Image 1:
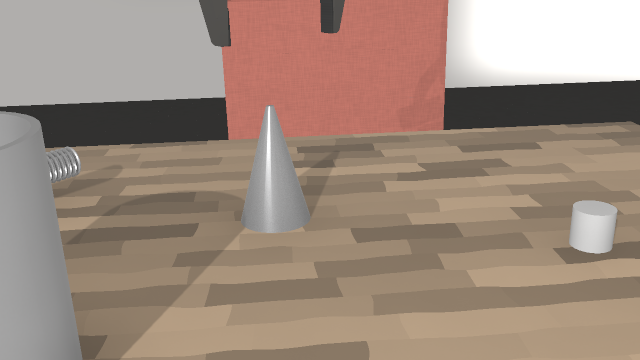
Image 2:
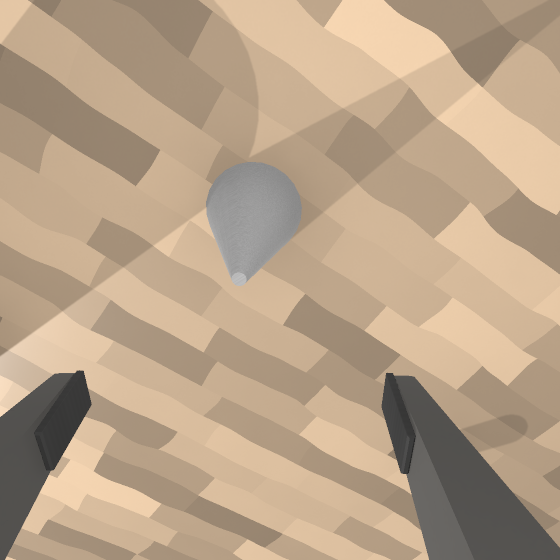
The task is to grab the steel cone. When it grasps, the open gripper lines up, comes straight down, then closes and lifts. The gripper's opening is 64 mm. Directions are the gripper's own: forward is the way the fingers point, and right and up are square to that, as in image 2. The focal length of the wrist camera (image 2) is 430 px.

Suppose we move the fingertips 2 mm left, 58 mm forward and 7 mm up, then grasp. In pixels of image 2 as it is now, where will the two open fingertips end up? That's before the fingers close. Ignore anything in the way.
(150, 255) and (343, 256)

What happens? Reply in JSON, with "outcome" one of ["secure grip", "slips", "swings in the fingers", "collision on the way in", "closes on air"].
{"outcome": "secure grip"}
